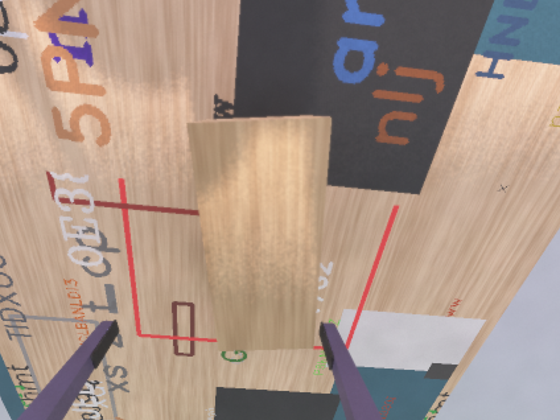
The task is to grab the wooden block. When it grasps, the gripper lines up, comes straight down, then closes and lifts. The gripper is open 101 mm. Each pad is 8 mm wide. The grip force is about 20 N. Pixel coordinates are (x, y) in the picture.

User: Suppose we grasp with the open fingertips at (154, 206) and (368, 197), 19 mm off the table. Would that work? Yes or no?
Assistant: Yes
